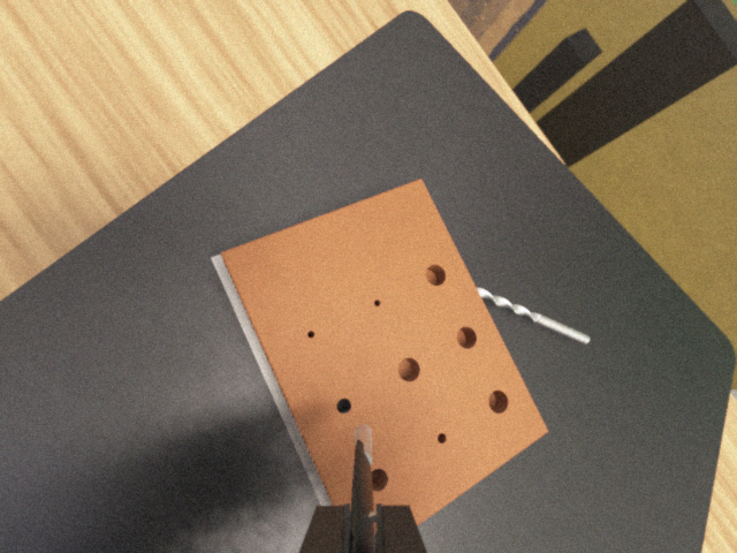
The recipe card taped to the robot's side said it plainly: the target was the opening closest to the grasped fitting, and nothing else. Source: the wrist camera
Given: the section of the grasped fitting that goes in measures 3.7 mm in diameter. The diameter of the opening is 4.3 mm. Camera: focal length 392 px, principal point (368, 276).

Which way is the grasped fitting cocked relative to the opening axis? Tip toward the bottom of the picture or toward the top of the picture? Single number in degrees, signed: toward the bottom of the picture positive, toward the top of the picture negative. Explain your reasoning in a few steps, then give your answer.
Tip at (363, 430)
30 mm back along its center line: (363, 544)
If it were straight, that would be at (409, 460)
The difference has a component of 88.5 px toward the bottom of the picture
At about 6.87 px/mm, that's 88.5 / 6.87 = 12.9 mm
Its tail end leans asin(12.9 / 30) = 25° that way, so its tip points toward the top of the picture
Answer: -25

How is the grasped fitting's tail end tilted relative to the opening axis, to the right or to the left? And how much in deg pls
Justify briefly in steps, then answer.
Tip at (363, 430)
30 mm back along its center line: (363, 544)
If it were straight, that would be at (409, 460)
The difference has a component of 40.6 px to the left
At about 5.96 px/mm, that's 40.6 / 5.96 = 6.8 mm
Its tail end leans asin(6.8 / 30) = 13° that way, so its tip points to the right
Answer: left, 13°

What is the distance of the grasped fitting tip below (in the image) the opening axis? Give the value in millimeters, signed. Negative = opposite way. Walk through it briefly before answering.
Tip at (363, 430), opening at (344, 405)
Gap along the axis ≈ 22.1 mm
Pushed straight in, it lands at (344, 418)
Its miss has a component of 12.7 px toward the bottom of the picture
Scale that way ≈ 3.65 px/mm
Offset = 12.7 / 3.65 = 3.5 mm
Answer: 3.5
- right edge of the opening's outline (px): (351, 405)
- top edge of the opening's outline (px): (344, 398)
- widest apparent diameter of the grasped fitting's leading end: 16 px
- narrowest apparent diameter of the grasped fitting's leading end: 14 px
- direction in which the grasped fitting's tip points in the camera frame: [-0.01, -0.22, 0.98]
